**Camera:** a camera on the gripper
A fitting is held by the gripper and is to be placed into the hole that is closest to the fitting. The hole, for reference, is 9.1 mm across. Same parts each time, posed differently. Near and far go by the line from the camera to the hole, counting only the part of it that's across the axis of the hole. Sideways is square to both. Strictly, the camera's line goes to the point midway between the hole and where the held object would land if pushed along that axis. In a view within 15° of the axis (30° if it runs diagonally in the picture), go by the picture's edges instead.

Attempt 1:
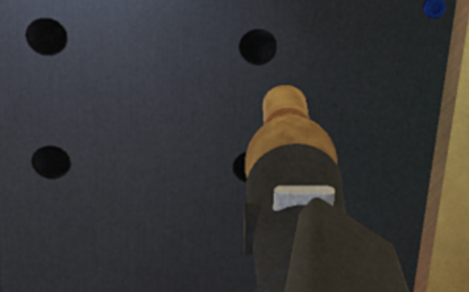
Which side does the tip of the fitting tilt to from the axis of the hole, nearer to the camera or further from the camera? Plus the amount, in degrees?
1.7 degrees nearer
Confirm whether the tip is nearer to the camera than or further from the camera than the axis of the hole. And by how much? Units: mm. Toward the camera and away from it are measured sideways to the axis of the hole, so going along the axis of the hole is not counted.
0.7 mm nearer
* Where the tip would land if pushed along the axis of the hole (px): (276, 42)
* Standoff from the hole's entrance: 36.6 mm

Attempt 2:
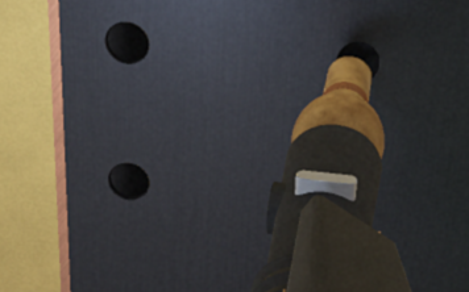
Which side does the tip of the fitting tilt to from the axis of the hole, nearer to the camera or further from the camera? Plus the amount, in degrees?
8.1 degrees nearer
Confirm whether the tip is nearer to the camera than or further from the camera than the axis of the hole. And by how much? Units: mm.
1.5 mm nearer
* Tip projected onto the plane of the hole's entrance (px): (351, 55)
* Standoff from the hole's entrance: 11.3 mm

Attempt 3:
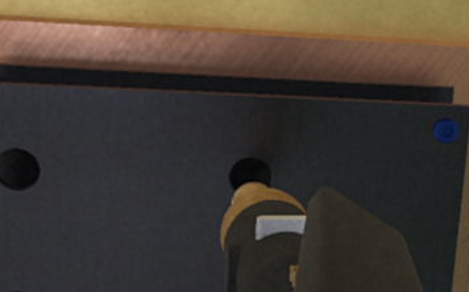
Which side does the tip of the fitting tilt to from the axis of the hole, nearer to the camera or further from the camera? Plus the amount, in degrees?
9.0 degrees further
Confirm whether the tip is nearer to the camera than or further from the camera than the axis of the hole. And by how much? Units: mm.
1.1 mm further
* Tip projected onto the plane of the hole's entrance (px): (253, 182)
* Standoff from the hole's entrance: 11.0 mm

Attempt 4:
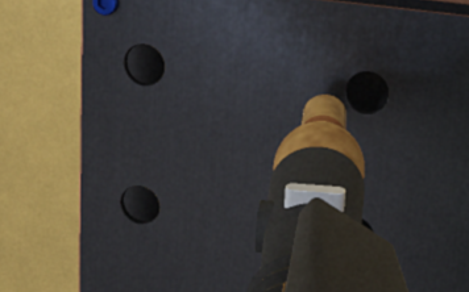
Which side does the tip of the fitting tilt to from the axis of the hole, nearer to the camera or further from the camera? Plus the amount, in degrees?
2.5 degrees nearer
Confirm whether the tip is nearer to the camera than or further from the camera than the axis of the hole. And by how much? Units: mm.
5.5 mm further
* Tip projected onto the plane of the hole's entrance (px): (331, 101)
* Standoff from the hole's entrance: 8.2 mm
